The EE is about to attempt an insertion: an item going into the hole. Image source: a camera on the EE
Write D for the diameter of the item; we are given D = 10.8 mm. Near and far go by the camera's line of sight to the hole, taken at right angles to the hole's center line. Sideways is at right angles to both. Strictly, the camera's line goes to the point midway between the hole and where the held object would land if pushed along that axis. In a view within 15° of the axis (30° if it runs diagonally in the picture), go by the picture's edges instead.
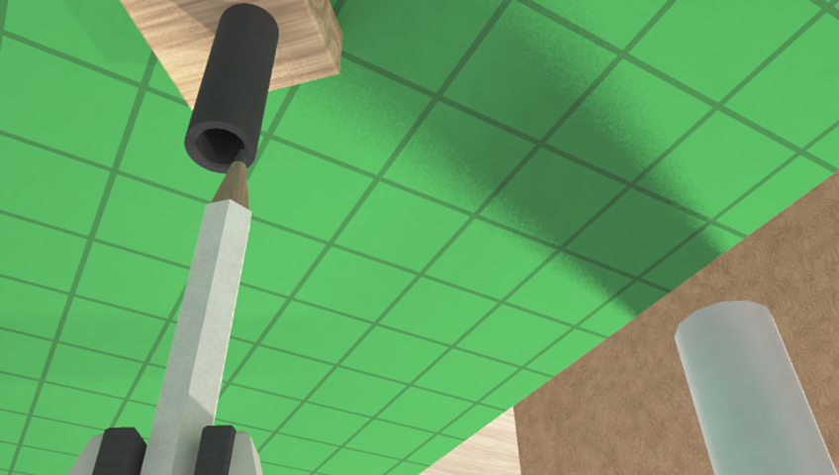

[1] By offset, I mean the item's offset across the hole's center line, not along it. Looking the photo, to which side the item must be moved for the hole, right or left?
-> Left
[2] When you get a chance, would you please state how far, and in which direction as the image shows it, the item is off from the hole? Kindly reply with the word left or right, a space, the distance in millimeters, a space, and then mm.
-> right 4.8 mm
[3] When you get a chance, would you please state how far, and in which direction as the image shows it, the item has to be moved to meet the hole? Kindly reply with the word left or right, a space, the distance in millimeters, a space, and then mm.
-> left 4.8 mm
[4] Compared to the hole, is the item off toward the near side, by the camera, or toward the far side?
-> Toward the near side, 2.2 mm.
